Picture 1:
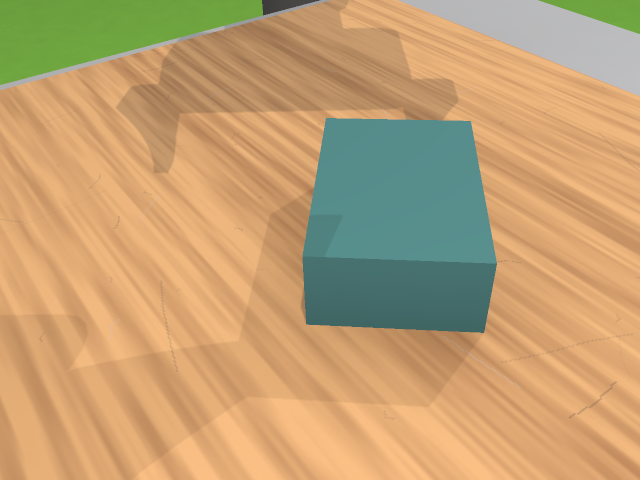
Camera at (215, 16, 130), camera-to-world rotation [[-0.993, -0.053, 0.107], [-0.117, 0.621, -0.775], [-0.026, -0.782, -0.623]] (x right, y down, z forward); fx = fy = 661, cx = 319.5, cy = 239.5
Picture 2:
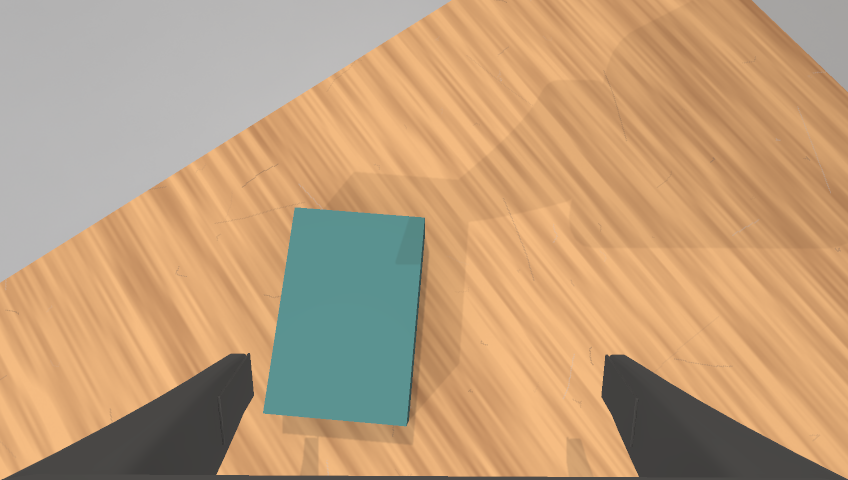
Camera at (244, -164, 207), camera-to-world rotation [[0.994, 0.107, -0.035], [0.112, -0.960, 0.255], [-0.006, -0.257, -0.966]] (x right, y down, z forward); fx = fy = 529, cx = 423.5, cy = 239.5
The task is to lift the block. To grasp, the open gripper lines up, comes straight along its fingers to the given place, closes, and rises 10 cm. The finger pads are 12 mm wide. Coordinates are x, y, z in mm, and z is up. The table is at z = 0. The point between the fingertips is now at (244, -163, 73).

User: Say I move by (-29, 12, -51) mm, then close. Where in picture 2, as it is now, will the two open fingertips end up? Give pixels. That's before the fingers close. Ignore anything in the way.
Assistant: (222, 332) and (471, 332)

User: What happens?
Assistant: It's held firmly, and lifts cleanly.

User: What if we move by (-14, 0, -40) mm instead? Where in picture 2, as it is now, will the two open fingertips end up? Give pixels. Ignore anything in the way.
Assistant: (249, 370) and (519, 371)

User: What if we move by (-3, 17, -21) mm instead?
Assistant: (274, 315) and (569, 316)
